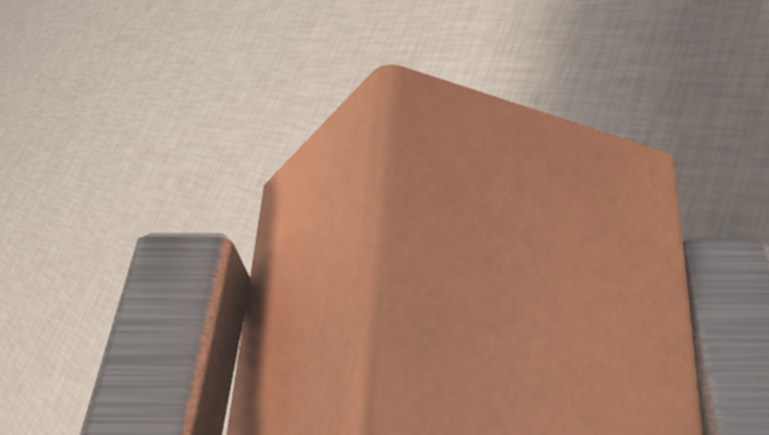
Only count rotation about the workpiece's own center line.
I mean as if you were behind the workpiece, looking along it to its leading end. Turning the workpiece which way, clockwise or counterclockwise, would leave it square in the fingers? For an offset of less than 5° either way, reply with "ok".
counterclockwise
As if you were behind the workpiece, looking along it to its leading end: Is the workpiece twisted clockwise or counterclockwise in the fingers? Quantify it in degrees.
30° clockwise
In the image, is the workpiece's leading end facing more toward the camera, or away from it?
away
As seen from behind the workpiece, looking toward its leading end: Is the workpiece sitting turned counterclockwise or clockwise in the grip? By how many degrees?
30° clockwise
